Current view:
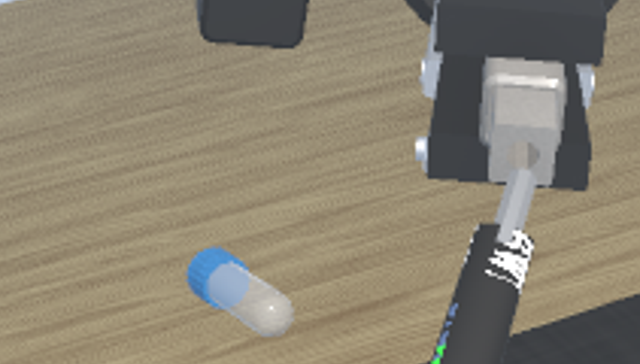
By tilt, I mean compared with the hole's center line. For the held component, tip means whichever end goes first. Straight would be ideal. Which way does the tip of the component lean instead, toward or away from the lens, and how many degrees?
Toward the lens, 11°

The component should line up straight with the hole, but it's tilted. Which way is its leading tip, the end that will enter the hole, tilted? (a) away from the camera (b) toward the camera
b

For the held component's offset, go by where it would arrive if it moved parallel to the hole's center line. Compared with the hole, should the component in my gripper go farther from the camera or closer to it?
It should go farther from the camera.

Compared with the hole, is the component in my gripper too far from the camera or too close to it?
It's too close to the camera.

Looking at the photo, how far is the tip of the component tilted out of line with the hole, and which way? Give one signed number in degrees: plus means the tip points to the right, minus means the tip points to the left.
11°
